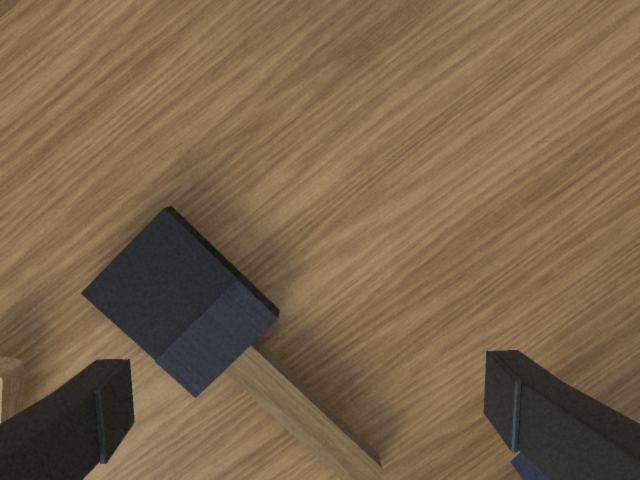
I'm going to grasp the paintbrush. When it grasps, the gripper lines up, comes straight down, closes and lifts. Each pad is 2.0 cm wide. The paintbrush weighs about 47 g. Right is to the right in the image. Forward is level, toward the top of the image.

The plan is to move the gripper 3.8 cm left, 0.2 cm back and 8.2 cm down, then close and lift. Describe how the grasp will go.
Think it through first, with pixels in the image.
Open fingertips: (115, 313) and (340, 309)
Their height above the table: 0.5 cm
Way in: a finger hits the paintbrush at (109, 317).
Answer: A finger hits the paintbrush on the way in.

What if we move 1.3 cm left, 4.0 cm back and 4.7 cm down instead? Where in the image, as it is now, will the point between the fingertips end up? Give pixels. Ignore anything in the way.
(279, 425)

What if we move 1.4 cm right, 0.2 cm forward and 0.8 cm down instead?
(354, 369)

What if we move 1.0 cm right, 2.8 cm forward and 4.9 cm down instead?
(334, 263)

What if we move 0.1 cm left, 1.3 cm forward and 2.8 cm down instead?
(307, 316)
